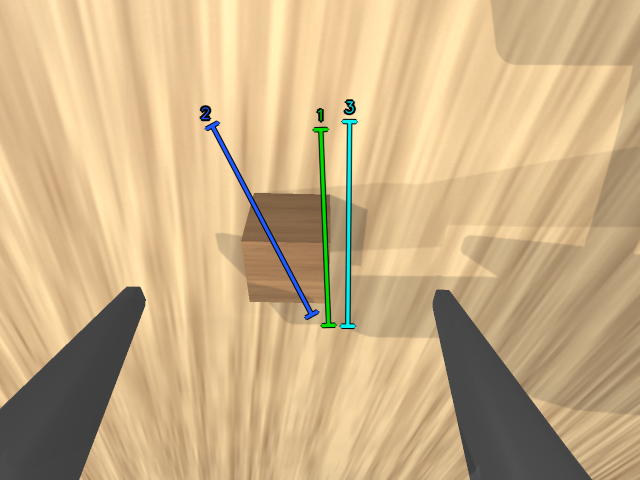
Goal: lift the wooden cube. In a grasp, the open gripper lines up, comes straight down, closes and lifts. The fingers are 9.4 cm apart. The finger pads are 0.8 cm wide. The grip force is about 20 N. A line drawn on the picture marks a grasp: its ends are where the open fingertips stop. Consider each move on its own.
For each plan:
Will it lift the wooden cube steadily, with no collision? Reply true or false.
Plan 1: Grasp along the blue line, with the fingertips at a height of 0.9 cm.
true
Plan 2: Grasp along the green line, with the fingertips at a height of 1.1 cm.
true
